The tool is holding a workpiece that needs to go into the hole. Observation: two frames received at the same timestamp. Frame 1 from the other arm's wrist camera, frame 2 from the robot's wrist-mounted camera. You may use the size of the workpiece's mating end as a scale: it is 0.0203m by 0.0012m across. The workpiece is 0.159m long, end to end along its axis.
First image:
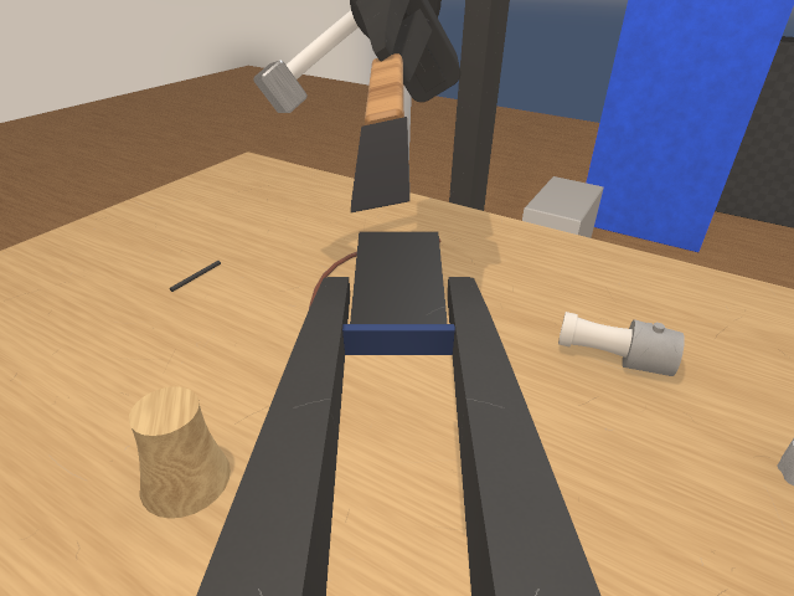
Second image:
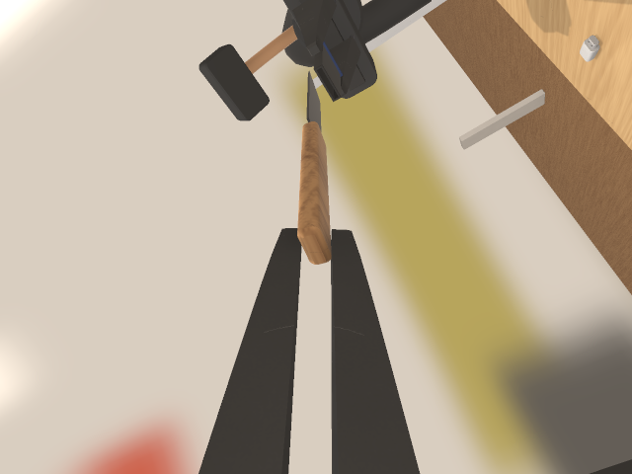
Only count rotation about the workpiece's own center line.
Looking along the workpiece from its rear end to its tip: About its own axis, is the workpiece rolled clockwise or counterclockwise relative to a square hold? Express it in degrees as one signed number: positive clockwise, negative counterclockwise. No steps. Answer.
-20
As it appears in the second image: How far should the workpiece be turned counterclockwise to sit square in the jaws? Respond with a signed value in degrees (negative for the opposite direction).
-20
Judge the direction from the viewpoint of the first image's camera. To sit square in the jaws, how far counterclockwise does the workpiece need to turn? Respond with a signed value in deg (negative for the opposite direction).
20
